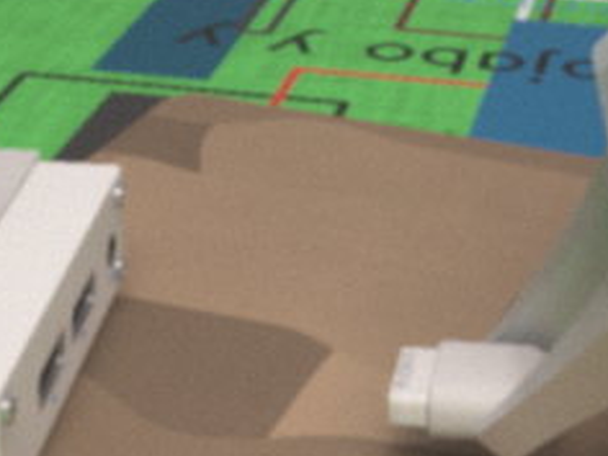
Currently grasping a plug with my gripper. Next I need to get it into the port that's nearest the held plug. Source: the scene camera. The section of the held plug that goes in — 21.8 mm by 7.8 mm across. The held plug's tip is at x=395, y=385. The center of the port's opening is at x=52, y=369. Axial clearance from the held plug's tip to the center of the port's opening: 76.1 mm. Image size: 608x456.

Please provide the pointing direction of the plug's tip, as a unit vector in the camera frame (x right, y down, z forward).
[-1.00, -0.04, 0.09]
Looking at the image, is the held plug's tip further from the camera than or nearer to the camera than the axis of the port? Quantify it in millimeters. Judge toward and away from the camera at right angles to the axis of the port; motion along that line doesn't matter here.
Hard to tell from this view: probably between 9 mm nearer and 2 mm further. A closer look or another angle would help.
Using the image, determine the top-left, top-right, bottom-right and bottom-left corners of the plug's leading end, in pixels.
x=402, y=344, x=403, y=374, x=388, y=428, x=388, y=396
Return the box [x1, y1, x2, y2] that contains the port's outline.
[38, 331, 64, 408]
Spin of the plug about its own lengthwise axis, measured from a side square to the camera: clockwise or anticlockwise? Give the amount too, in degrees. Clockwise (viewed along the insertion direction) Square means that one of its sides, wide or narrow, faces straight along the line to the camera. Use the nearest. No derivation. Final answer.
Anticlockwise, 32 degrees
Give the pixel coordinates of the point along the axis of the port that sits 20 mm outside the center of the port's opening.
x=142, y=374
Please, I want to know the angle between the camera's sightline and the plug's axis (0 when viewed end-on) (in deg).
83 degrees
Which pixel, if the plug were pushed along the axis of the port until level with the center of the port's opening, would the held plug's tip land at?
x=51, y=366
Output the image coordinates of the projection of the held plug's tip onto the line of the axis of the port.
x=396, y=388
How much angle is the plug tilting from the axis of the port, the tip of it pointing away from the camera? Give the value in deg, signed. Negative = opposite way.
+3
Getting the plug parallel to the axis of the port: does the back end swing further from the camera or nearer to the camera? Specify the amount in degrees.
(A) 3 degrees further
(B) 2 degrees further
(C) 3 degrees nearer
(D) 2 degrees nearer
A
